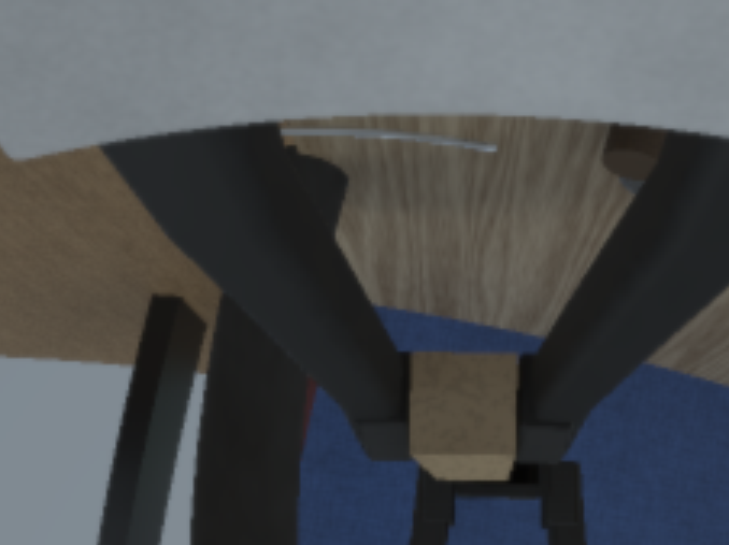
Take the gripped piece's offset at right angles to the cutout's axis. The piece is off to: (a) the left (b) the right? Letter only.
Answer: a
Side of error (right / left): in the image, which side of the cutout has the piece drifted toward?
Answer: Left
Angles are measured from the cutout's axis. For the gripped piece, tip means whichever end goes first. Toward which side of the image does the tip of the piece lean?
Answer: Right
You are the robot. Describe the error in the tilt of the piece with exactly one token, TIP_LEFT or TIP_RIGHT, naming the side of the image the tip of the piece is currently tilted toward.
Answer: TIP_RIGHT
